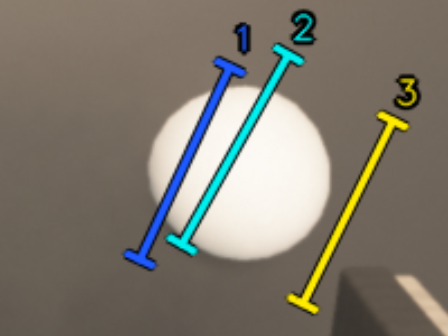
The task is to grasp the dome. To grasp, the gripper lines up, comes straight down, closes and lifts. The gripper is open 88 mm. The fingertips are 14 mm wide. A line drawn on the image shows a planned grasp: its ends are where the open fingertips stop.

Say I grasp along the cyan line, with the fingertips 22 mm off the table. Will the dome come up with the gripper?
No
